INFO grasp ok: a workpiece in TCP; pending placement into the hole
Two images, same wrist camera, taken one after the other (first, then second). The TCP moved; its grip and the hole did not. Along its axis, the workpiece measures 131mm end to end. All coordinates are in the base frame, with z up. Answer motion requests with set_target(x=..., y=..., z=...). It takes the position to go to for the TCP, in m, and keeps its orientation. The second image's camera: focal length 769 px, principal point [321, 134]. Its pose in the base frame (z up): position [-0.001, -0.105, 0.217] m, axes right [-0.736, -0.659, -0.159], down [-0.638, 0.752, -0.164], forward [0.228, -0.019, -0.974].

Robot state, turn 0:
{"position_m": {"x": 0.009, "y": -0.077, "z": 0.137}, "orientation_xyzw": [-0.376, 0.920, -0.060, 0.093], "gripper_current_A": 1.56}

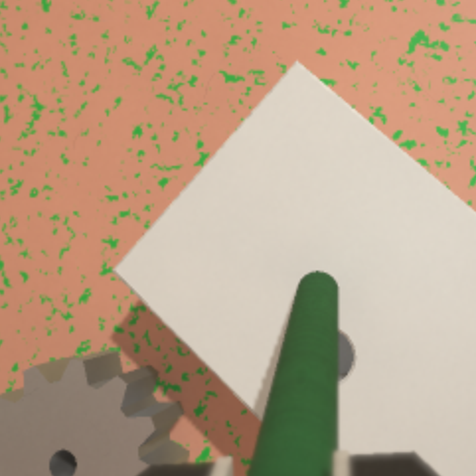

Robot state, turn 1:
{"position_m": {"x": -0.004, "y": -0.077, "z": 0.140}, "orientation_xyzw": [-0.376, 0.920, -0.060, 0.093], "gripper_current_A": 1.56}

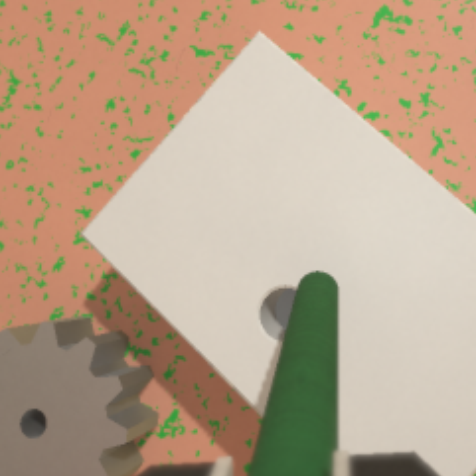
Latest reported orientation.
[-0.376, 0.920, -0.060, 0.093]
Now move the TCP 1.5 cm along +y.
set_target(x=-0.004, y=-0.062, z=0.140)
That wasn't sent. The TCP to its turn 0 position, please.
set_target(x=0.009, y=-0.077, z=0.137)
